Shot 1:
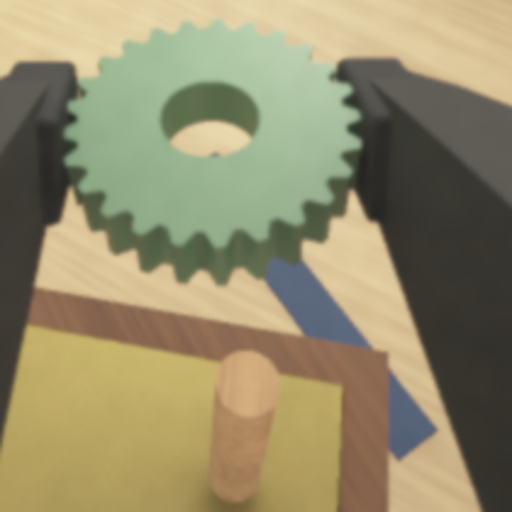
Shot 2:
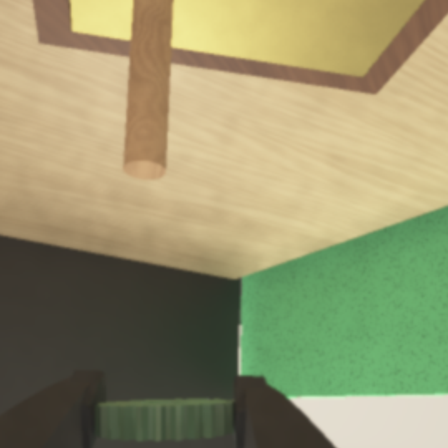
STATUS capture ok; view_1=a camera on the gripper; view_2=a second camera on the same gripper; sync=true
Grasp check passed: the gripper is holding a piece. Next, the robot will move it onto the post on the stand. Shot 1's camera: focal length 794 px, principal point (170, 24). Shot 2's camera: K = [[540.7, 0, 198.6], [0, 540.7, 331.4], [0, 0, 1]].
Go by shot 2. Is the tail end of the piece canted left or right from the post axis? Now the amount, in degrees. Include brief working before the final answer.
Leading end at (165, 402)
10 mm back along its center line: (166, 441)
If it were straight, that would be at (163, 441)
The difference has a component of 2.4 px right
At about 3.92 px/mm, that's 2.4 / 3.92 = 0.6 mm
Its tail end leans asin(0.6 / 10) = 3° that way, so its leading end points left
Answer: 3° right
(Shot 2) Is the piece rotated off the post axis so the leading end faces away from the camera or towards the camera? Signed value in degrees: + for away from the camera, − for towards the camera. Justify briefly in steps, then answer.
If it were straight, the piece would be seen about 89° from end-on
It's seen about 93° from end-on
Its tail end leans 93 - 89 = 4° away from the camera, so its leading end points towards the camera
Answer: -4
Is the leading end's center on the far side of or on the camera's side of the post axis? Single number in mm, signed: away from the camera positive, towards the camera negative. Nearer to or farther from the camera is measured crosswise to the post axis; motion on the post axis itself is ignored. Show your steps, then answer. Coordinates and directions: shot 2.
Shot 2: leading end at (165, 402), post at (144, 170)
Shot 1: leading end at (211, 157), post at (247, 382)
Let g be the gap along the axis, d the offset away from shot 2's camera, and s the offset to the right in shot 2
s ≈ 8.2 mm
In shot 2 it looks 56.6 mm out along the axis: 0.91 g + 0.42 d - 0.01 s = 56.6
In shot 1 it looks 24.7 mm out along the axis: 0.35 g + 0.93 d - 0.12 s = 24.7
Solving: g = 60.0 mm, d = 5.1 mm
Answer: 5.1
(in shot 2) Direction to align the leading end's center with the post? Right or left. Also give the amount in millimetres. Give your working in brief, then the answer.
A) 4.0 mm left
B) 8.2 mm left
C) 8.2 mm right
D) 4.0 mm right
Leading end at (165, 402), post at (144, 170)
Gap along the axis ≈ 60.3 mm
Pushed straight on, it lands at (174, 181)
Its miss has a component of 30.6 px right
Scale that way ≈ 3.73 px/mm
Offset = 30.6 / 3.73 = 8.2 mm
Answer: B
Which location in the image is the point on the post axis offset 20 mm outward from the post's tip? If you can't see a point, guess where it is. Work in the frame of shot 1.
(255, 335)
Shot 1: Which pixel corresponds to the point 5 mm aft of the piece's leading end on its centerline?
(210, 132)
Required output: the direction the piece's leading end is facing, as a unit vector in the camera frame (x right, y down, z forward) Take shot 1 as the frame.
[0.06, 0.74, 0.66]
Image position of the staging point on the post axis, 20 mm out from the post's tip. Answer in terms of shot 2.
(140, 243)
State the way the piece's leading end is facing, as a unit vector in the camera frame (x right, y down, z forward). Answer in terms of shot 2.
[-0.02, -1.00, 0.08]
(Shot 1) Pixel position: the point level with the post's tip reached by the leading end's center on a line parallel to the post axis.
(202, 350)
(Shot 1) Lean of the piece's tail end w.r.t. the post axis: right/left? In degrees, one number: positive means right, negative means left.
-4
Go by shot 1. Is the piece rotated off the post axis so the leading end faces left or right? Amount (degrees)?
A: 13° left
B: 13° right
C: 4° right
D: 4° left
C
